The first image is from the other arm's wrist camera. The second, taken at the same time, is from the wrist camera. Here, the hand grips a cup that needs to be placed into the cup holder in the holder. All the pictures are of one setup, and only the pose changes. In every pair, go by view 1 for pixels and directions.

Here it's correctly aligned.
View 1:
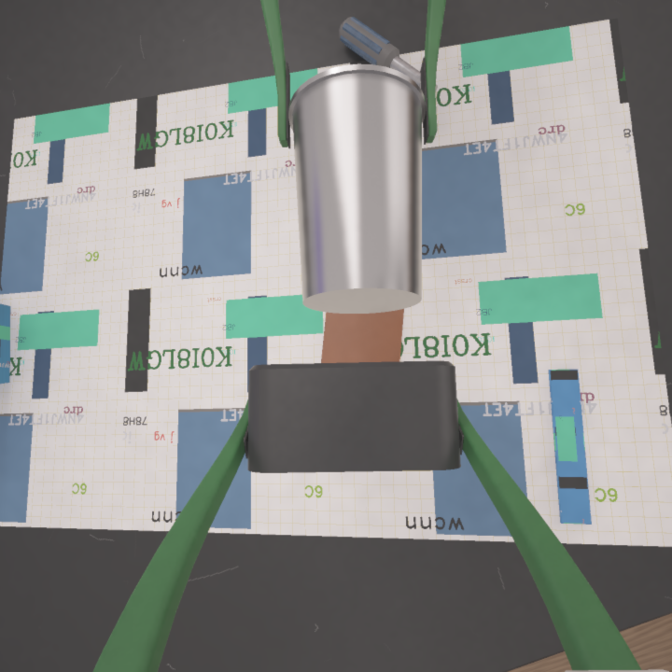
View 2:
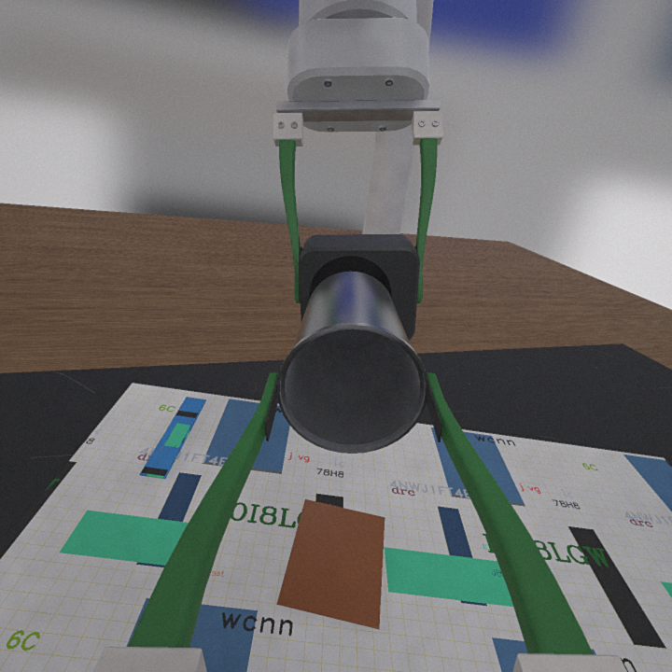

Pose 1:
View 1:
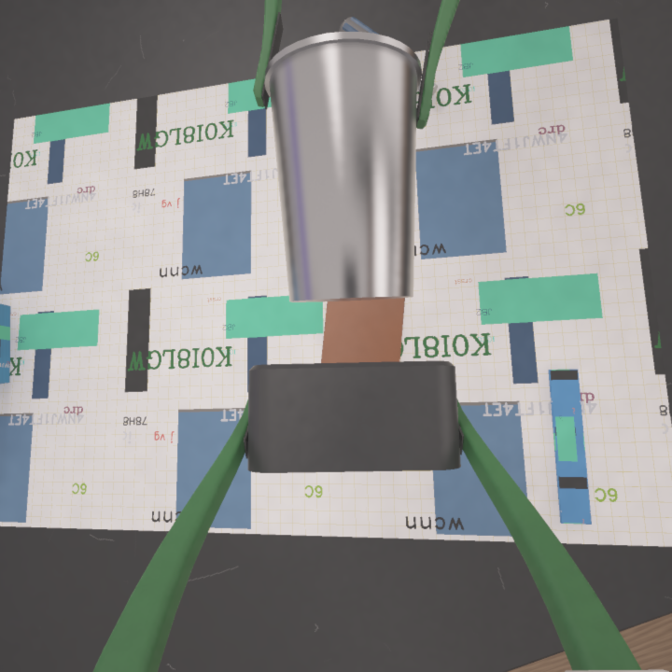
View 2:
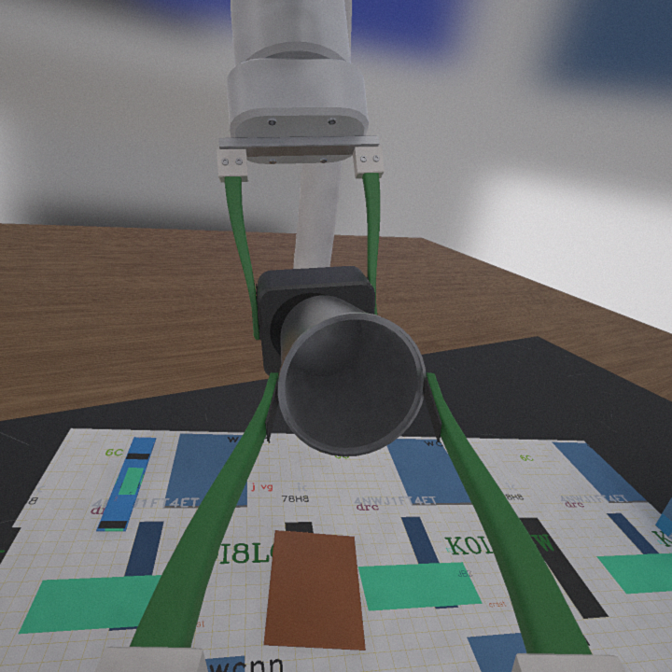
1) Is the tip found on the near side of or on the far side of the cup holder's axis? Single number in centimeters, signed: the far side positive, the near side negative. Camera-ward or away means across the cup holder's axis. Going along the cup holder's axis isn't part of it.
-0.69

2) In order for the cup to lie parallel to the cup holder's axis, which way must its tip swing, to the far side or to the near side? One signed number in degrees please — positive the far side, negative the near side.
-11

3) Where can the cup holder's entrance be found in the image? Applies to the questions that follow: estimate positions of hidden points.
(363, 367)

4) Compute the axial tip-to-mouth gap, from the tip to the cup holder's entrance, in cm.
2.37 cm

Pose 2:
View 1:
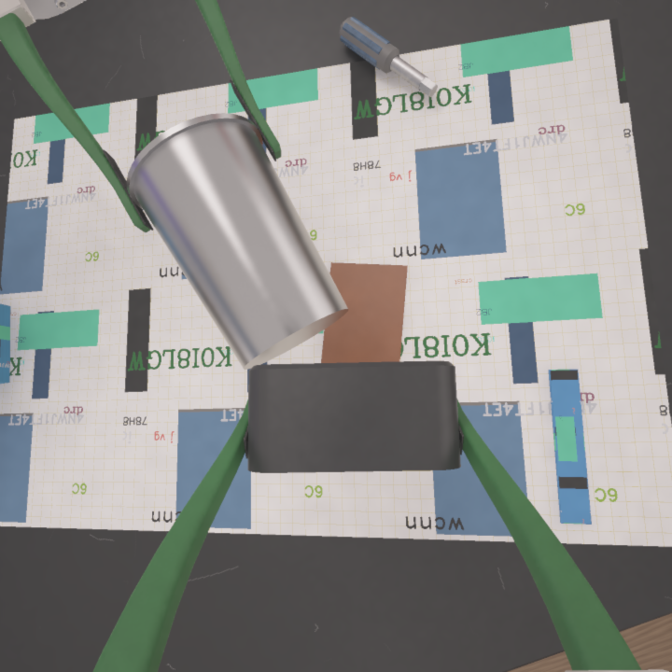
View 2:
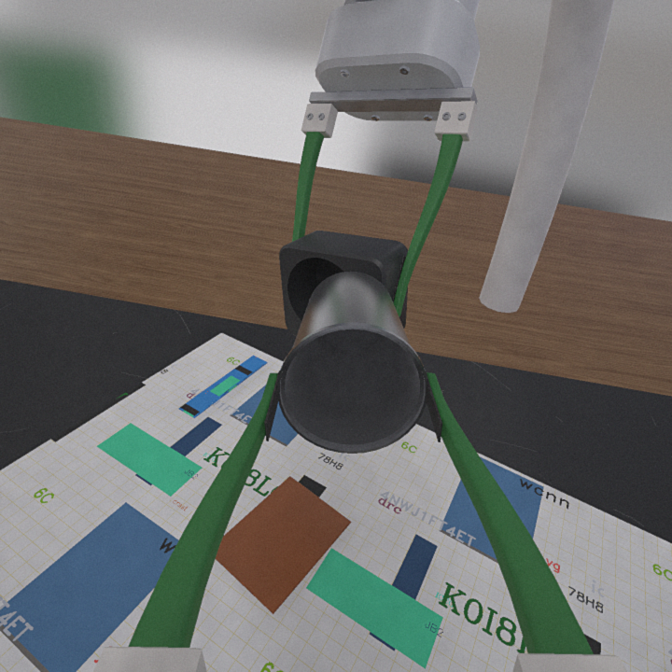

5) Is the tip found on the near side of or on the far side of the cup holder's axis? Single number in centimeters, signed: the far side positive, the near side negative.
-0.01

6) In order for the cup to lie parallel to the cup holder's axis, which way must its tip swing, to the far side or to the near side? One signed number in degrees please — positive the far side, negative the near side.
-3

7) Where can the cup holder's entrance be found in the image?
(363, 367)

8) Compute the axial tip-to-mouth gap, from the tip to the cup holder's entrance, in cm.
1.07 cm

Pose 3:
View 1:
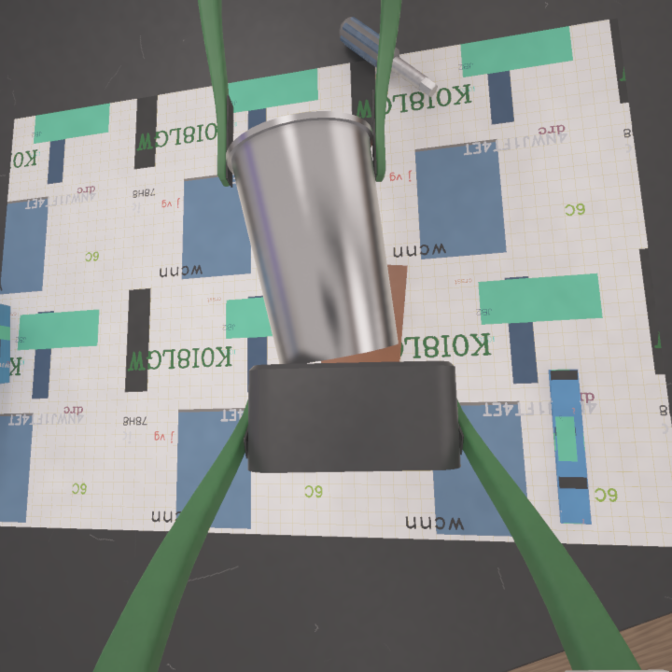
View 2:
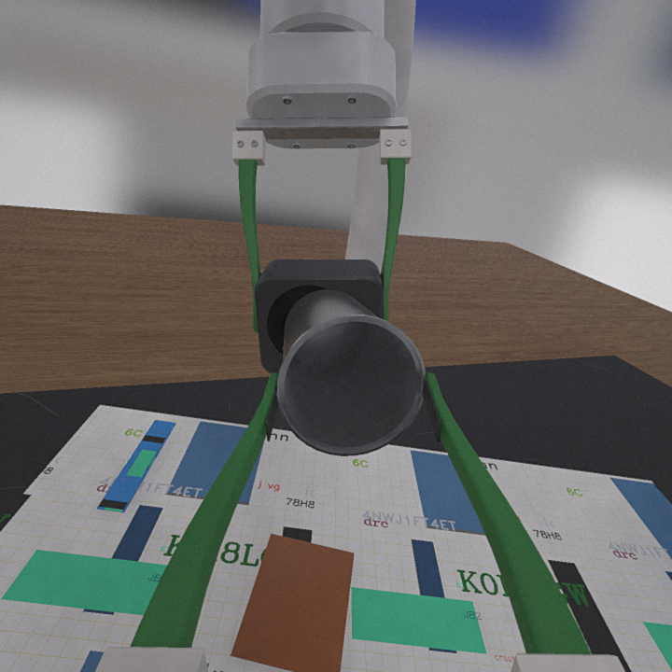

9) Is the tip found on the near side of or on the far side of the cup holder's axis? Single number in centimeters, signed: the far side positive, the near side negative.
0.01

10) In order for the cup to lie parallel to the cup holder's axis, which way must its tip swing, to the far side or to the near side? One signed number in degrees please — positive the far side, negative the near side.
-9

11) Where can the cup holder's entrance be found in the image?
(363, 367)

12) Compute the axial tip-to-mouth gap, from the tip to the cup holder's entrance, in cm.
0.52 cm

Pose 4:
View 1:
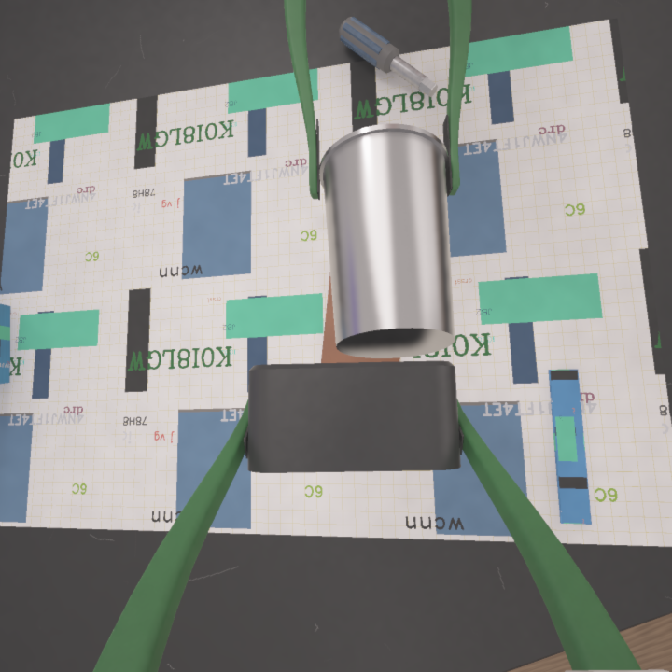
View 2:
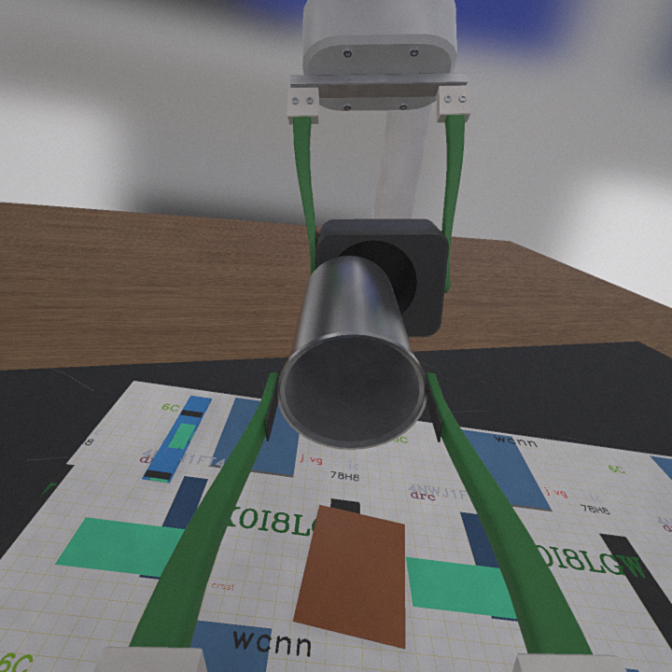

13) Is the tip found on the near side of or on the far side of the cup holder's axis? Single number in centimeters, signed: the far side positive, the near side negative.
0.41

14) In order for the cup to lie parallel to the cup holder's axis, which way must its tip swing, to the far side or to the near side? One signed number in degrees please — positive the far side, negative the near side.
8

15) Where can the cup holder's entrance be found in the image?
(363, 367)

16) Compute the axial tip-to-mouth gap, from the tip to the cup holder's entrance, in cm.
0.84 cm

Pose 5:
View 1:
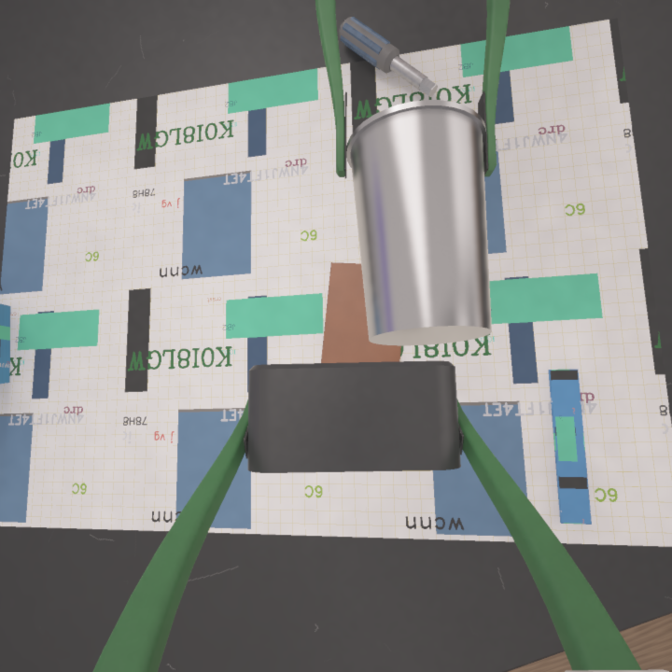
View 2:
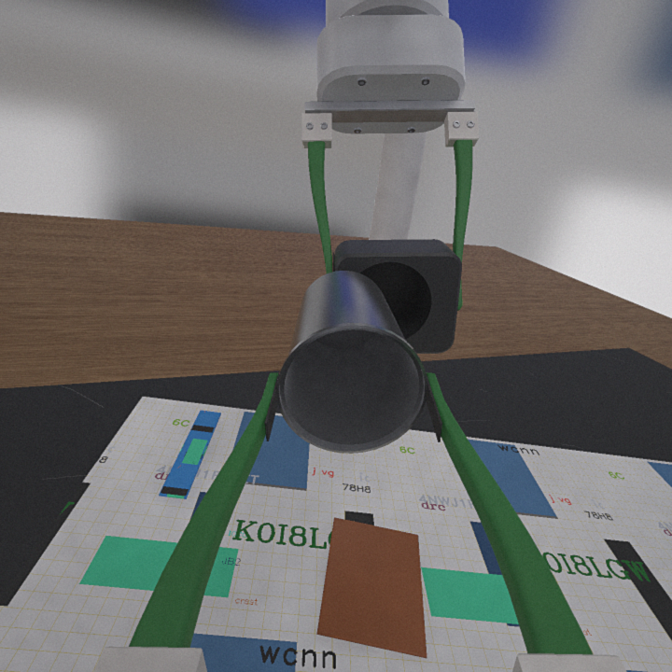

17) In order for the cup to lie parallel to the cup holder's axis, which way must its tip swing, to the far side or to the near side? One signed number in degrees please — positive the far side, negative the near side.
1

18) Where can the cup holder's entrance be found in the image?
(363, 367)

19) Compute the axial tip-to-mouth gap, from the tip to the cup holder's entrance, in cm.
1.07 cm
